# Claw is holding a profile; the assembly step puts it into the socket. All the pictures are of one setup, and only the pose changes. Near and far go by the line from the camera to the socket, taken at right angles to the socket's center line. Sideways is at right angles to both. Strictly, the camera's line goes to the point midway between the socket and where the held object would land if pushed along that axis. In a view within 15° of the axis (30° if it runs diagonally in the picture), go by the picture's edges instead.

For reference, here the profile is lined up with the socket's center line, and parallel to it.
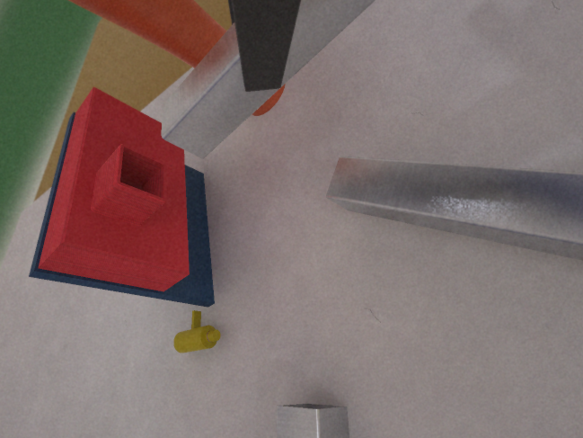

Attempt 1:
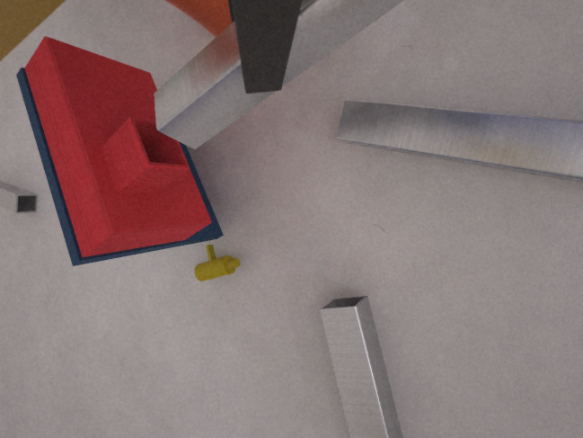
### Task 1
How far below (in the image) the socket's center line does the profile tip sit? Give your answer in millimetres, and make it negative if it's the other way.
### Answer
-2
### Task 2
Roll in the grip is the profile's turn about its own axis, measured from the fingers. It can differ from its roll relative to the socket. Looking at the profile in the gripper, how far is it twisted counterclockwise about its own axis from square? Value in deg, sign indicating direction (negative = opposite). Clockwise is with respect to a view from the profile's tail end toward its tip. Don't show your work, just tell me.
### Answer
8

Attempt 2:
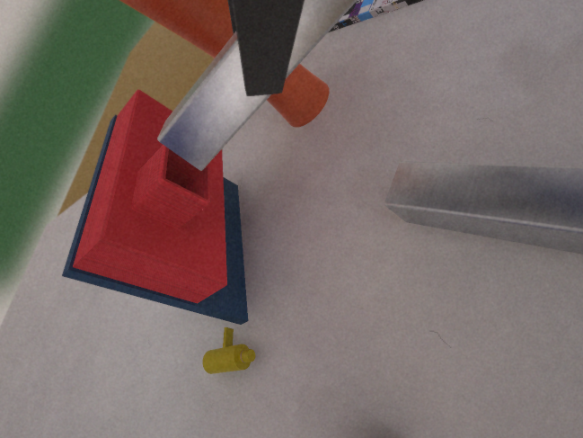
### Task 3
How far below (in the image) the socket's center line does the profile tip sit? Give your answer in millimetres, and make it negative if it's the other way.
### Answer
-9
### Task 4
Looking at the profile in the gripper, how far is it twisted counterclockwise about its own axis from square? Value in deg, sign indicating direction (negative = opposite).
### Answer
-18

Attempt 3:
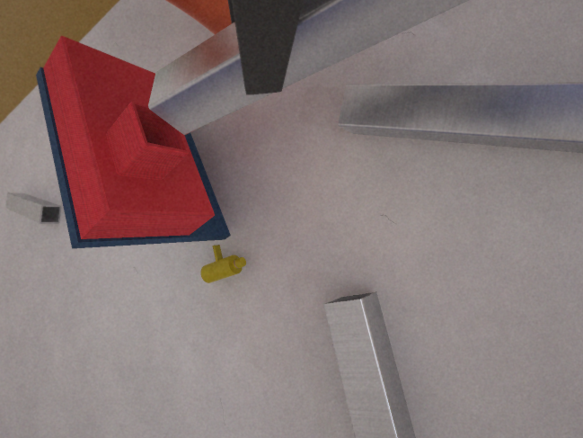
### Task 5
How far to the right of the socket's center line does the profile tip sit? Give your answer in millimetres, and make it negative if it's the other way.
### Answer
-3
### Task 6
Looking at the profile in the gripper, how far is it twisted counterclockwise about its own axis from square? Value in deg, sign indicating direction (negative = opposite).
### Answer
1

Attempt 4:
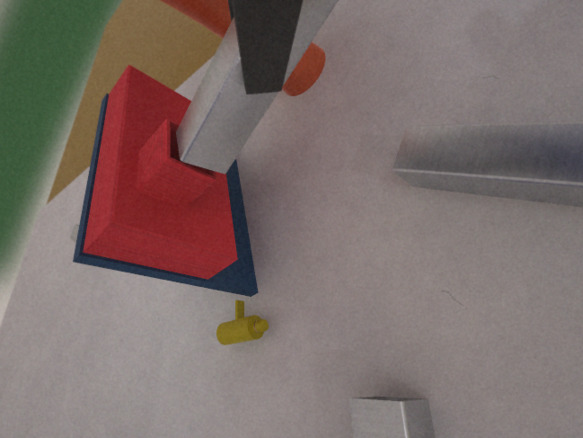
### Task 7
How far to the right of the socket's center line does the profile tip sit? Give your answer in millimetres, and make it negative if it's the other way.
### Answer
4
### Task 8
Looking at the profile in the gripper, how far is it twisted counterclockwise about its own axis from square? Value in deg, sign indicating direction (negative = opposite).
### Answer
1
